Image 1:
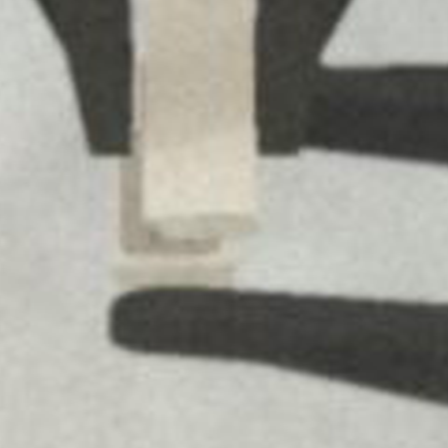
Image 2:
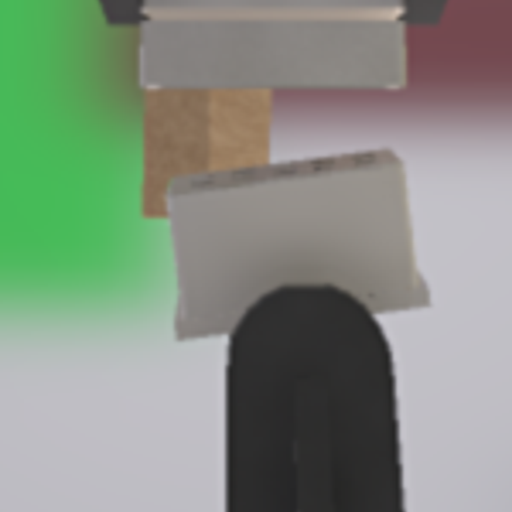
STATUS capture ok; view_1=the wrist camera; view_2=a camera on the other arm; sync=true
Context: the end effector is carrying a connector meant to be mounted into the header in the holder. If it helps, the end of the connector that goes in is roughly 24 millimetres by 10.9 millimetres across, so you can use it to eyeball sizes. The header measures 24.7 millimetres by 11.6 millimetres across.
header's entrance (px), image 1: [169, 156]
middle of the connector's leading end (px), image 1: [212, 133]
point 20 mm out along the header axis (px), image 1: [164, 80]
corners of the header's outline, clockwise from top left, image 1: [120, 64], [215, 62], [222, 254], [120, 256]
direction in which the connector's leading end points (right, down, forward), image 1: [0.14, 0.30, 0.94]
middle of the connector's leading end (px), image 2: [283, 169]
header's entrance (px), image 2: [273, 87]
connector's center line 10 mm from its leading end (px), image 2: [295, 265]
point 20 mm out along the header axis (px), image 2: [273, 276]
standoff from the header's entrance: 8.5 mm
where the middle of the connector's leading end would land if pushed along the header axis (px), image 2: [283, 87]
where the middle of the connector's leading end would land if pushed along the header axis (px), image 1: [212, 163]
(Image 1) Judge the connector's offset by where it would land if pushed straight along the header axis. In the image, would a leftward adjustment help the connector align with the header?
Yes
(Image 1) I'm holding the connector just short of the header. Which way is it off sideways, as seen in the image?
Right.
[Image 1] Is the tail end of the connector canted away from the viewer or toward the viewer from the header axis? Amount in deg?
7° toward
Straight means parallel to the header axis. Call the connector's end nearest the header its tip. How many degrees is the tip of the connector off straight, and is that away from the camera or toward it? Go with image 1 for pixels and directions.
7°, away from the camera
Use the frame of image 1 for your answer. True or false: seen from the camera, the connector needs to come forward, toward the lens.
False
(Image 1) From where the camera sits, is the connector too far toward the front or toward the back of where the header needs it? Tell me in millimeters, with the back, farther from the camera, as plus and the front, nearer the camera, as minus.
-1.1 mm
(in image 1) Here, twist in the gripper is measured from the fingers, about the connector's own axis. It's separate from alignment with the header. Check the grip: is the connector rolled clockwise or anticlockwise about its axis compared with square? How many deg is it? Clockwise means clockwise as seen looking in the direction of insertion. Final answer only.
0°
